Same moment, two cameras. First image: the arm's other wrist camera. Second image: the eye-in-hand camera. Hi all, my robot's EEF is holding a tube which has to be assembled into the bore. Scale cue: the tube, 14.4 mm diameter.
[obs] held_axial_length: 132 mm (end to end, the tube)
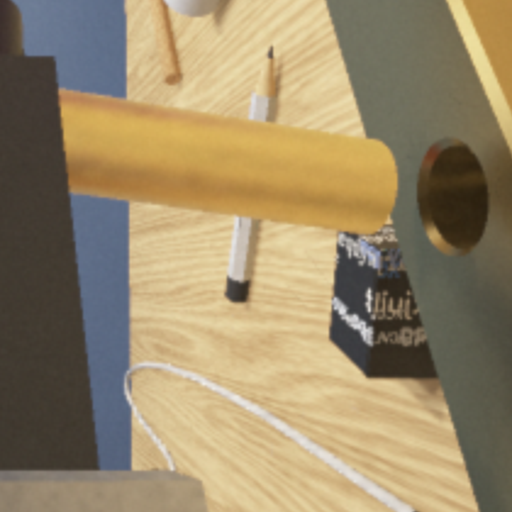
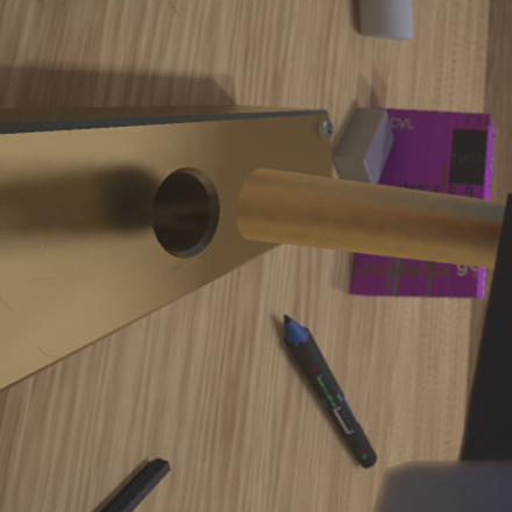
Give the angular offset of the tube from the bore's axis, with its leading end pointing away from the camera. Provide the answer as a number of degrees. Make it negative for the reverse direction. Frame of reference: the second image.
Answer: -5
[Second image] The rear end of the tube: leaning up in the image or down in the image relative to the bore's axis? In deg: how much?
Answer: down, 6°
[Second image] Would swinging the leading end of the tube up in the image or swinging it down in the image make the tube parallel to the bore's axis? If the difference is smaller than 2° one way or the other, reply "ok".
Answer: down
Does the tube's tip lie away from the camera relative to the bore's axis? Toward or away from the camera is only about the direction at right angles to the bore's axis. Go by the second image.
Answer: yes
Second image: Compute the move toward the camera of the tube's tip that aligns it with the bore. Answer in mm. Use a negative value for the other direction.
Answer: 1.7
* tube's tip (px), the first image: (368, 186)
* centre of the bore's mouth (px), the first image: (450, 196)
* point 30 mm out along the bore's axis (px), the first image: (254, 191)
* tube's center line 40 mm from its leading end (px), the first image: (113, 147)
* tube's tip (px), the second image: (257, 203)
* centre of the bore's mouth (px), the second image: (188, 212)
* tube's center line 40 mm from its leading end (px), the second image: (462, 230)
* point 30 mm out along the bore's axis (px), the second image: (350, 218)
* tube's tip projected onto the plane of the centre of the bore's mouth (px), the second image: (196, 201)
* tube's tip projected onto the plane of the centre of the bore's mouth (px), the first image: (439, 188)
